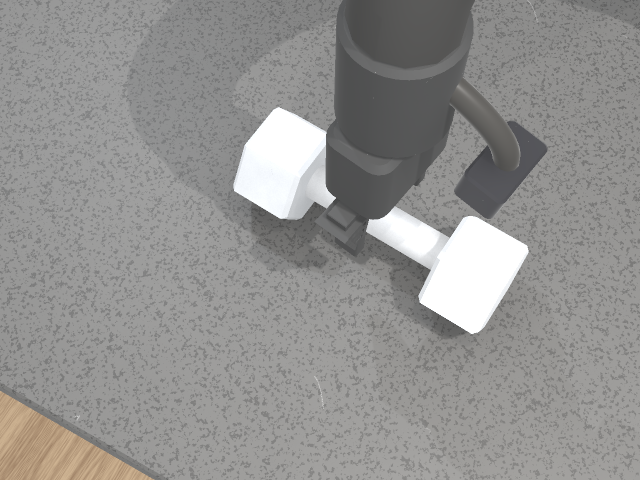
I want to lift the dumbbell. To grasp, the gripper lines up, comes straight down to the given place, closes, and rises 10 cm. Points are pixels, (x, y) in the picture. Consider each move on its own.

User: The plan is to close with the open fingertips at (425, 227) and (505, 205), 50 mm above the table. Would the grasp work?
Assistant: No

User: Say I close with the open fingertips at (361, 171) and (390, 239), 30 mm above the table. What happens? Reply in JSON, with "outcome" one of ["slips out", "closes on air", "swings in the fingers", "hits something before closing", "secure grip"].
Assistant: {"outcome": "hits something before closing"}
